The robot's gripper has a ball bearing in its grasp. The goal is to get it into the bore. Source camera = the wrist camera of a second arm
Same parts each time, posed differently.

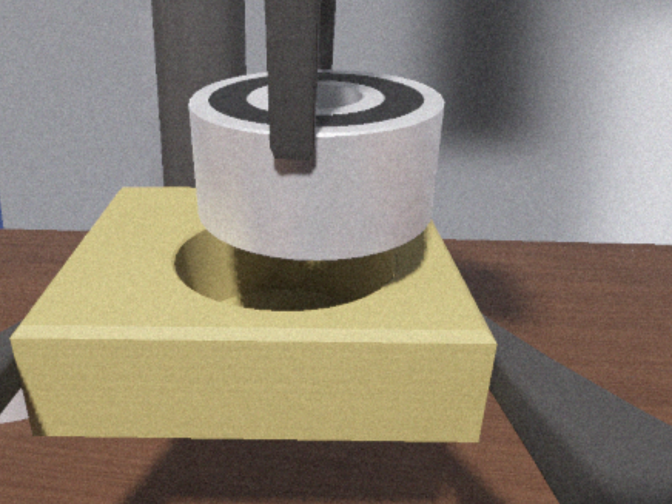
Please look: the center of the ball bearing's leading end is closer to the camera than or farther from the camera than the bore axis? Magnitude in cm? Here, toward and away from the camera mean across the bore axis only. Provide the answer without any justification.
0.2 cm closer
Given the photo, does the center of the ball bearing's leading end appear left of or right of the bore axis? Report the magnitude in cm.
0.5 cm right
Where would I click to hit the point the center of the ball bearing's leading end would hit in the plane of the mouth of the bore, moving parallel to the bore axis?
(312, 259)

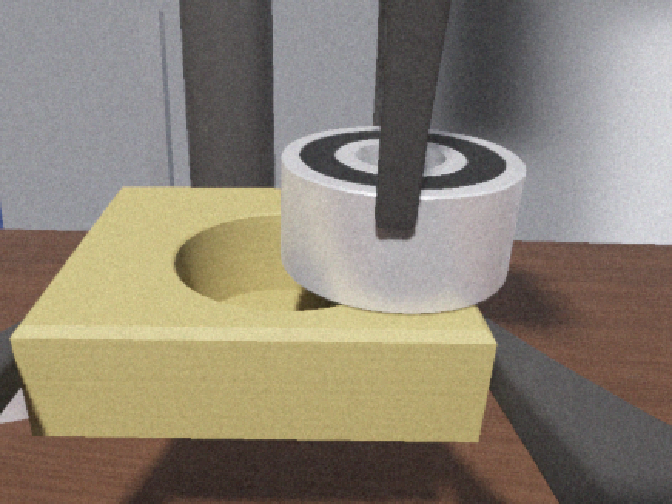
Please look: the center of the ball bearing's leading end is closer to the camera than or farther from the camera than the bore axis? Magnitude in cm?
0.0 cm
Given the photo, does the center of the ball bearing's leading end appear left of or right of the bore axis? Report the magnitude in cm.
1.9 cm right
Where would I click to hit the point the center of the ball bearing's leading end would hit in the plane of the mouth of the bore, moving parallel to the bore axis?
(390, 259)

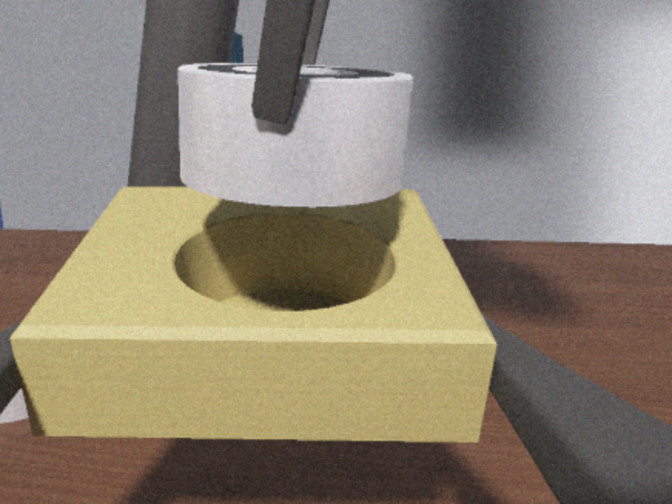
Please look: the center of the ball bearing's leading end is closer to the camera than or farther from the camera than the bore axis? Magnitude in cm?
0.5 cm farther
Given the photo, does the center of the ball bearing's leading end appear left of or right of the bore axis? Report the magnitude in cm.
0.1 cm right
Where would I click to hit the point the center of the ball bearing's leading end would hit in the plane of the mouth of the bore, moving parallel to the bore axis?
(290, 241)

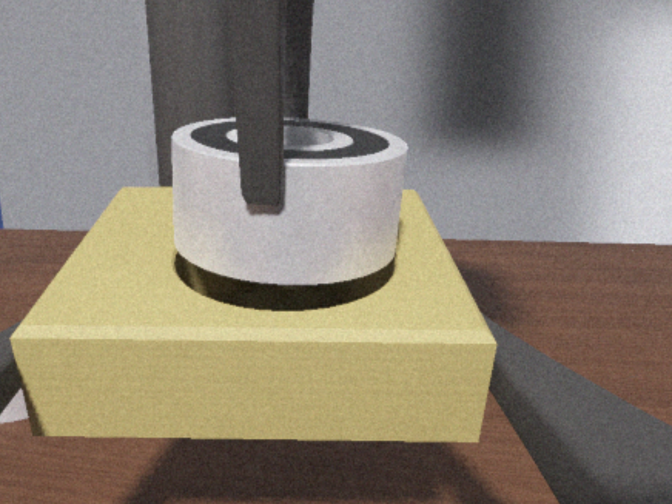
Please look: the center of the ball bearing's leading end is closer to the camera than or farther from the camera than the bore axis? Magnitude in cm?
0.0 cm
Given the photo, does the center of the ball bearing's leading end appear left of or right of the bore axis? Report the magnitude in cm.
0.0 cm
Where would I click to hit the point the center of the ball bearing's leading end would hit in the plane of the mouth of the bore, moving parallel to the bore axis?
(284, 253)

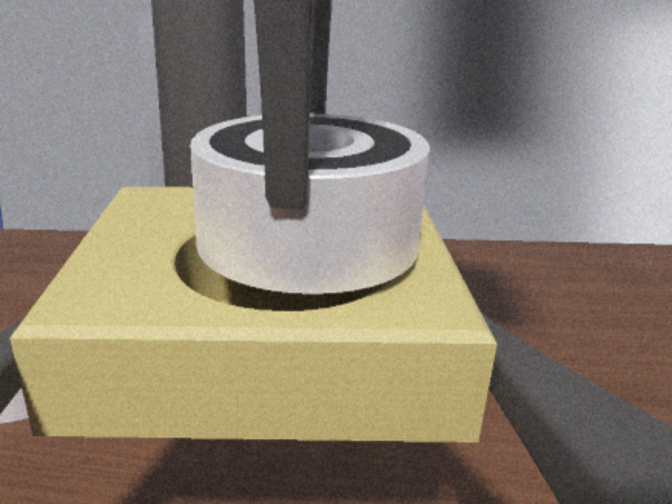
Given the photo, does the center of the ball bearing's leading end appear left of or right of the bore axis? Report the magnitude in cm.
0.4 cm right
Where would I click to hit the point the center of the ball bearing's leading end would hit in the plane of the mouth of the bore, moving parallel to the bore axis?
(306, 254)

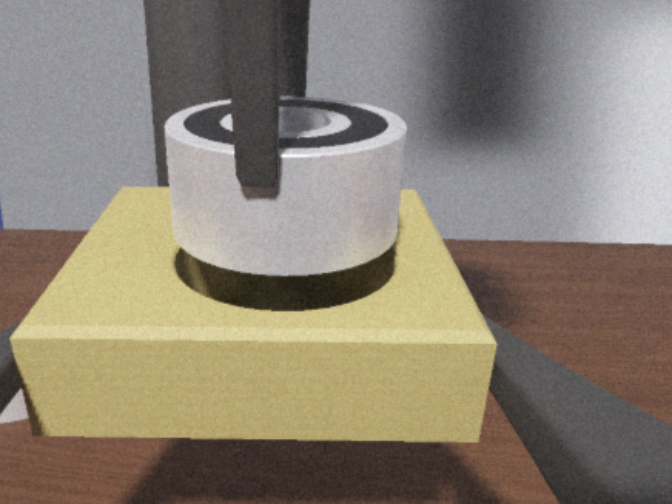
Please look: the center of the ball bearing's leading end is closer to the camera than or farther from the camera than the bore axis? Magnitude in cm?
0.0 cm
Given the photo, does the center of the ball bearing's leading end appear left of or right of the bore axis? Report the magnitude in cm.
0.0 cm
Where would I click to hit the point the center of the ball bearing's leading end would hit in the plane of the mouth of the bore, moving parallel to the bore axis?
(284, 253)

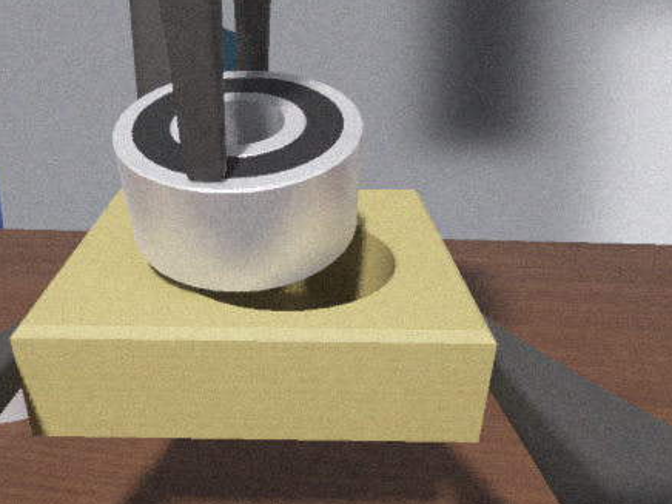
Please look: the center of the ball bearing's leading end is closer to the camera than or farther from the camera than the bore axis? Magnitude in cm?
0.1 cm farther
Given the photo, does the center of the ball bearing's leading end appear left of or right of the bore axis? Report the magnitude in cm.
0.7 cm left
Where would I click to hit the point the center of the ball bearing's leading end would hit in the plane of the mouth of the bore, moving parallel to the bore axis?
(246, 251)

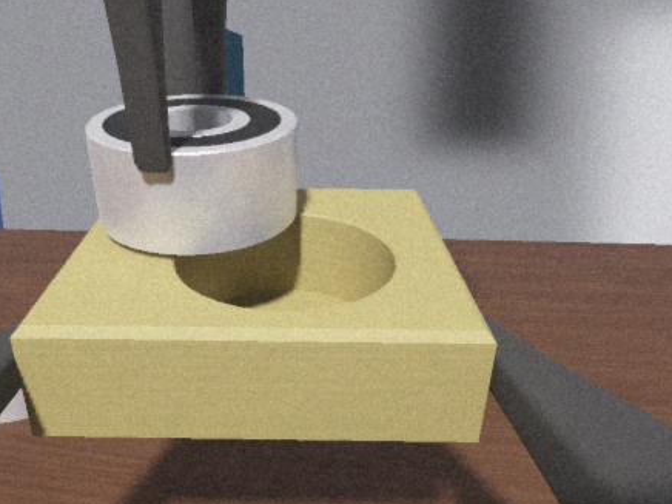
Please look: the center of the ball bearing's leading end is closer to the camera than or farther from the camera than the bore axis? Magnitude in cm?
1.6 cm farther
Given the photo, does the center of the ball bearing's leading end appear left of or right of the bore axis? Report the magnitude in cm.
1.6 cm left
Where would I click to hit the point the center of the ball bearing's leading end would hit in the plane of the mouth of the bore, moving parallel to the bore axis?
(200, 220)
